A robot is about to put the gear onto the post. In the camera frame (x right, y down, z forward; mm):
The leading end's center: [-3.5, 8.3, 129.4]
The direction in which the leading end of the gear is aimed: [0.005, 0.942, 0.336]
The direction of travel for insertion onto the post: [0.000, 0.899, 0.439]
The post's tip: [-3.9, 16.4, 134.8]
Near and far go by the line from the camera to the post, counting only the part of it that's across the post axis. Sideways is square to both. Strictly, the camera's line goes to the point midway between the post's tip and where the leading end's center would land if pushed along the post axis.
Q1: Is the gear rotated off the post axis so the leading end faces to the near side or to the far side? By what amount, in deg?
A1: Near side, 6 degrees

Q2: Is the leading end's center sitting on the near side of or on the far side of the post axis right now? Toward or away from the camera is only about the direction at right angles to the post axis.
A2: Near side

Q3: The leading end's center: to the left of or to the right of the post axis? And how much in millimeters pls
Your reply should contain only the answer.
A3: 0 mm
